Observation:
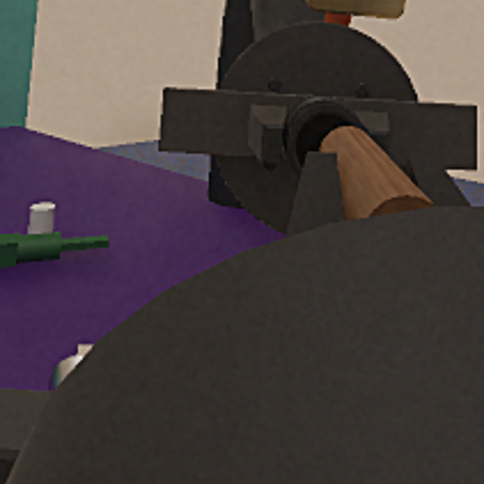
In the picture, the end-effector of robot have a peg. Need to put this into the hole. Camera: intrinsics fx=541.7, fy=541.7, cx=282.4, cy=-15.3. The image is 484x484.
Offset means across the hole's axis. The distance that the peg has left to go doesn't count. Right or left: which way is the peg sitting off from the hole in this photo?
right

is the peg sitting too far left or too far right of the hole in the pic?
too far right

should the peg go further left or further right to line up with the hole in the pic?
further left

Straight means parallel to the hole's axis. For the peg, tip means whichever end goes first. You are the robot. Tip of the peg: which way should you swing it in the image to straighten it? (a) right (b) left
a

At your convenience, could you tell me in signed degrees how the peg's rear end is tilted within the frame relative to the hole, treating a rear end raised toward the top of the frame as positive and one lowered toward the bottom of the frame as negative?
-7°

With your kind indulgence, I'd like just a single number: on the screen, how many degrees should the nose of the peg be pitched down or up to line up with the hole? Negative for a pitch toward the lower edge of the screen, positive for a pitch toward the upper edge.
-7°

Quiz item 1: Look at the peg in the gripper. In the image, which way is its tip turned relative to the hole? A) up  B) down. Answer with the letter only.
A
